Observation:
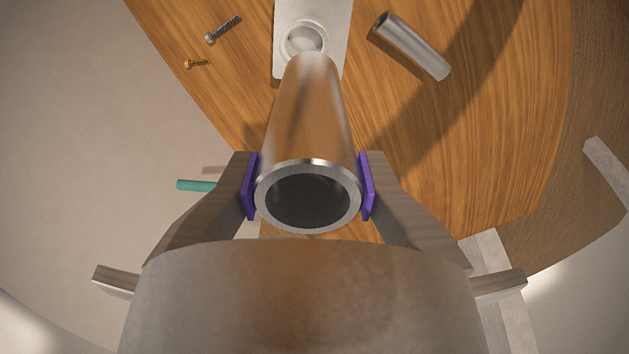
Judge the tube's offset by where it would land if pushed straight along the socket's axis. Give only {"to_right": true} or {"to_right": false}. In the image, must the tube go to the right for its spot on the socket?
{"to_right": false}
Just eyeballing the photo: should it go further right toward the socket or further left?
It should go further left.
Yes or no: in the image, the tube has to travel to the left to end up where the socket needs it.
Yes
